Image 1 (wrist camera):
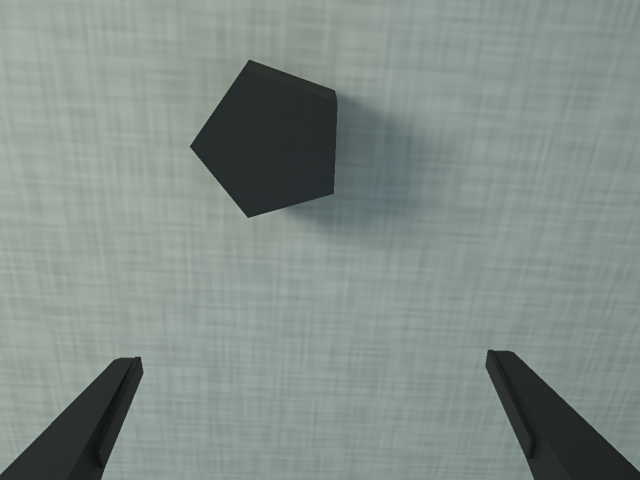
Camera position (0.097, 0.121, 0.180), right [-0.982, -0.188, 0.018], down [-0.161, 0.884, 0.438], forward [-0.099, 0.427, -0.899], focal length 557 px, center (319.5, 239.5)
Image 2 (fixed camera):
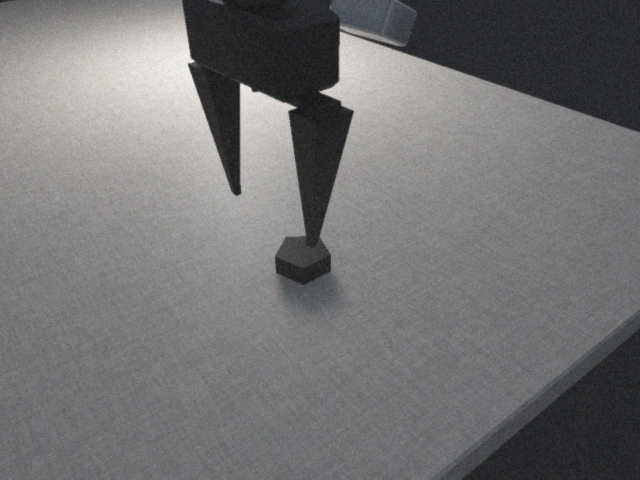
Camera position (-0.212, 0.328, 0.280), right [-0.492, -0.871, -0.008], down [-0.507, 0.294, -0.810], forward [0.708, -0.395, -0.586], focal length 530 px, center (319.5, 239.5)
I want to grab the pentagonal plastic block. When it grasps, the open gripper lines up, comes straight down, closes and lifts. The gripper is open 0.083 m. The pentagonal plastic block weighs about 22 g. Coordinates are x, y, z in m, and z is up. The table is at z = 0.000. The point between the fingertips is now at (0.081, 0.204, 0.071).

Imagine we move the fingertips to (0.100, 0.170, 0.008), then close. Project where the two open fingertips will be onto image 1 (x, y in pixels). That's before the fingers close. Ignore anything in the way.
(139, 139) and (403, 136)

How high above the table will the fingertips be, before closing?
0.008 m

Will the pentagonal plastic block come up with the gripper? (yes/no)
yes

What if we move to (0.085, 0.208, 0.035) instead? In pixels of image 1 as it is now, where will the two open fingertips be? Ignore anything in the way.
(158, 294) and (432, 289)

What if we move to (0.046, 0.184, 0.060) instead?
(298, 291) and (629, 285)

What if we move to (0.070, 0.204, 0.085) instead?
(173, 410) and (548, 402)

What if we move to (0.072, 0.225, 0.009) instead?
(209, 302) and (439, 298)

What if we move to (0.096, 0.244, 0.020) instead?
(131, 354) and (367, 349)

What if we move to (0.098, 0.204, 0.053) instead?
(94, 312) and (405, 306)

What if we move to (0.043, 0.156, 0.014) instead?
(327, 136) and (599, 132)
